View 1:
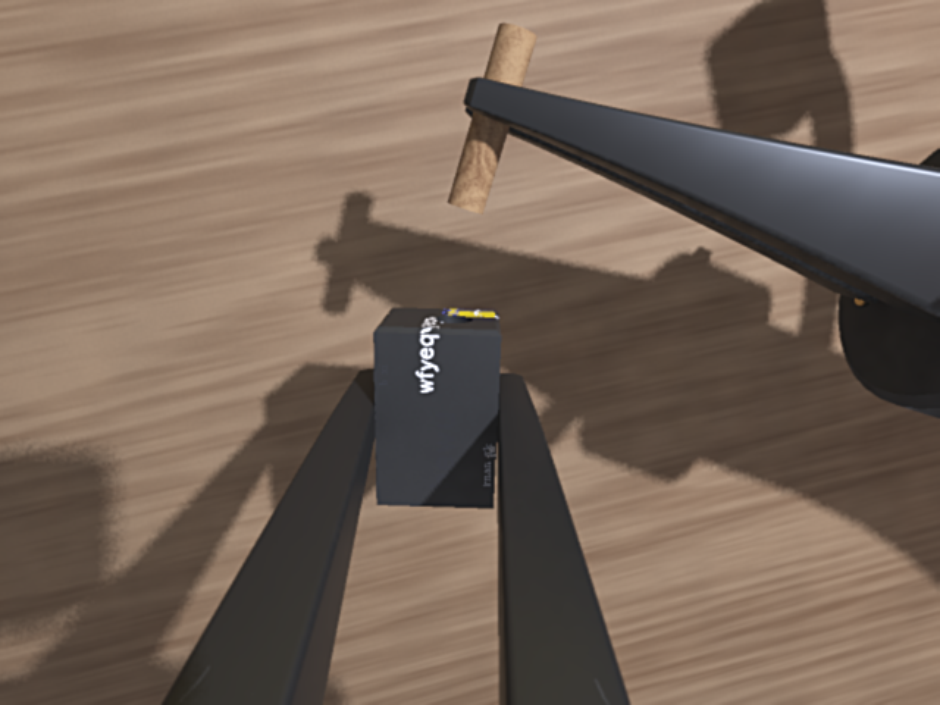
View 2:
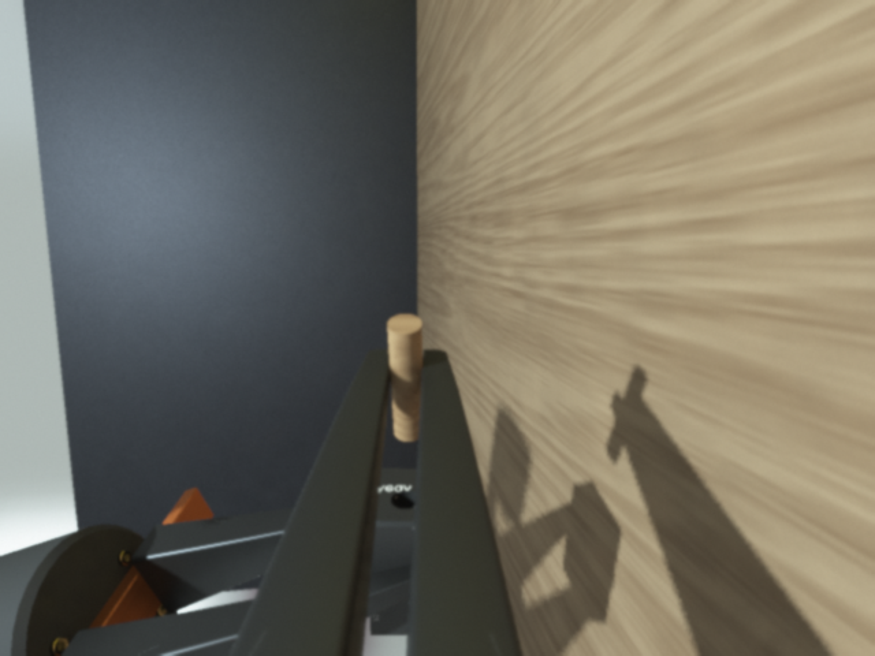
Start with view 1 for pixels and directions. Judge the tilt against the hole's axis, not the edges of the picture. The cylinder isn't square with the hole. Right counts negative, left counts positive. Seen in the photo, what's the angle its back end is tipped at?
-16°
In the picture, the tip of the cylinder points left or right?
left
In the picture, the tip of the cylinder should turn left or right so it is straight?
right
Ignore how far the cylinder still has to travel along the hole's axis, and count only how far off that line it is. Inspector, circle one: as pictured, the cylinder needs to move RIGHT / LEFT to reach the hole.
Left
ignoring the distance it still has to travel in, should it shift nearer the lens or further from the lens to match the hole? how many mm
nearer the lens, 1 mm
